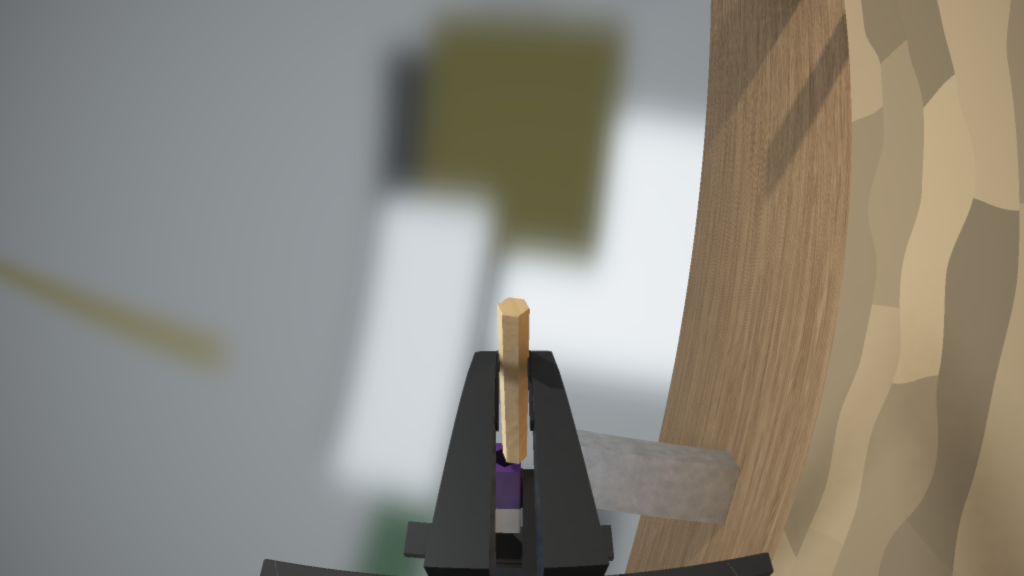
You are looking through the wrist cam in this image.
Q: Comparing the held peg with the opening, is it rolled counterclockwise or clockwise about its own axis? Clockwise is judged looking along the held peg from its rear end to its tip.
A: Counterclockwise
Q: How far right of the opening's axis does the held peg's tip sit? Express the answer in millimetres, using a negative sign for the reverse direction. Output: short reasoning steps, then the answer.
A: Tip at (514, 454), opening at (505, 457)
Gap along the axis ≈ 2.6 mm
Pushed straight in, it lands at (514, 458)
Its miss has a component of 9.9 px right
Scale that way ≈ 2.34 px/mm
Offset = 9.9 / 2.34 = 4.2 mm
=> 4.2
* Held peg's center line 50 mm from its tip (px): (513, 376)
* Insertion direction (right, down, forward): [-0.01, 0.79, 0.61]
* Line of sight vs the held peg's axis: 33°
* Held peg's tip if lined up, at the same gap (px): (504, 453)
